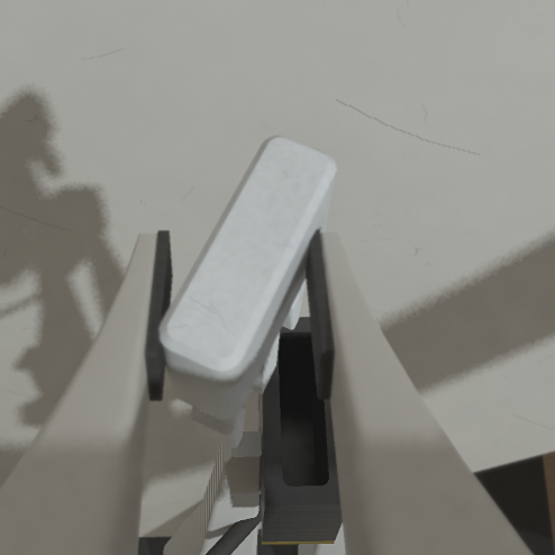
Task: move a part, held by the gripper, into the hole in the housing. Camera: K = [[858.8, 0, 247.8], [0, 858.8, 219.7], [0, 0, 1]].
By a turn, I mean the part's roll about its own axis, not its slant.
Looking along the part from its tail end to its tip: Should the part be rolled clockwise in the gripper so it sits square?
No

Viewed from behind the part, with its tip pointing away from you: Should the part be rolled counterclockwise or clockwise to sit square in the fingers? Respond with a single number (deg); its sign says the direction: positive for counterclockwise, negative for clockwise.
+26.1

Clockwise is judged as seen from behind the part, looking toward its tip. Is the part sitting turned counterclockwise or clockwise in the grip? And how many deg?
26.1 degrees clockwise

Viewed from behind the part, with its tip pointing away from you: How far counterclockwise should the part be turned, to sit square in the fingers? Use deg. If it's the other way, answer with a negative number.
+26.1
